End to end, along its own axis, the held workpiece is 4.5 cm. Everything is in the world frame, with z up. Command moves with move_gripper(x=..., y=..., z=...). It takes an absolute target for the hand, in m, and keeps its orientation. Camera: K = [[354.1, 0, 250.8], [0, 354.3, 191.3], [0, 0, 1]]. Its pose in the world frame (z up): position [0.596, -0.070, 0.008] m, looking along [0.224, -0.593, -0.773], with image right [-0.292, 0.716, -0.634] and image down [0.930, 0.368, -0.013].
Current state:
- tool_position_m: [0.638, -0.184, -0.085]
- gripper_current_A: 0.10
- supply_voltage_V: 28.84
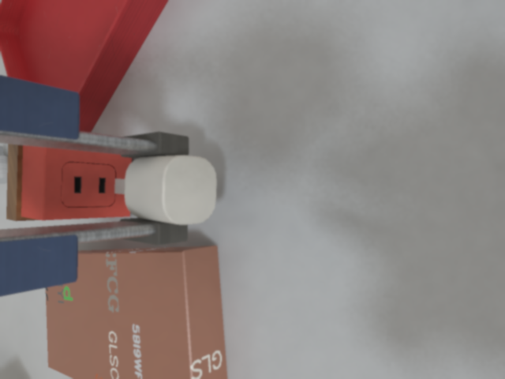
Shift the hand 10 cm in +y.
move_gripper(x=0.638, y=-0.084, z=-0.085)
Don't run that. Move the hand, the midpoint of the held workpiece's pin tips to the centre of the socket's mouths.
move_gripper(x=0.651, y=-0.219, z=-0.085)
